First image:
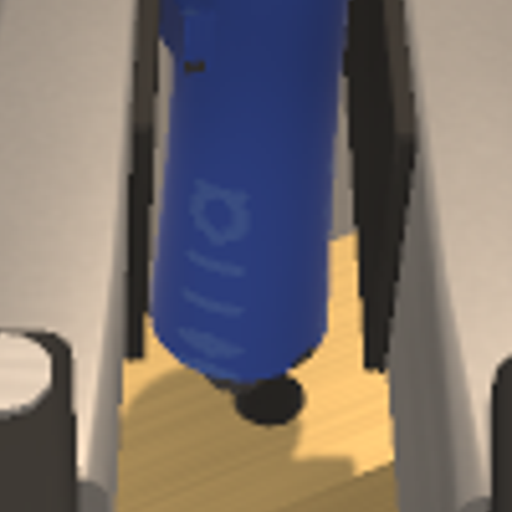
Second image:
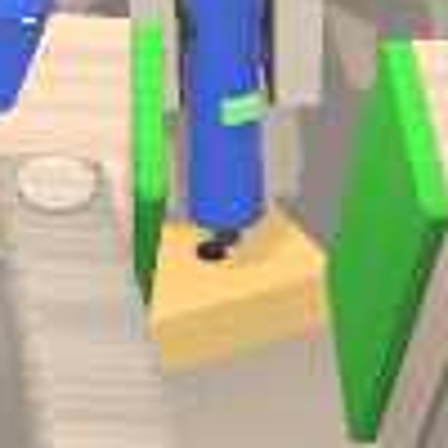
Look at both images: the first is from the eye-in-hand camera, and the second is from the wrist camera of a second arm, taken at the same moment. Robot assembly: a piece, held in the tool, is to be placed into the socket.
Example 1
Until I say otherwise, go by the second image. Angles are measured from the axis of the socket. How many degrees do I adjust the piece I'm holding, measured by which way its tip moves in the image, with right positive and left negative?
-5°
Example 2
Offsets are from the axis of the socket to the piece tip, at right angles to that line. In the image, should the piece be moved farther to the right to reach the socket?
No
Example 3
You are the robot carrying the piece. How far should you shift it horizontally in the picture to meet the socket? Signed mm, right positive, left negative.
-2.7 mm
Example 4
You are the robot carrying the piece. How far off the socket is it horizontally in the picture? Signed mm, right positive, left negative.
+2.7 mm
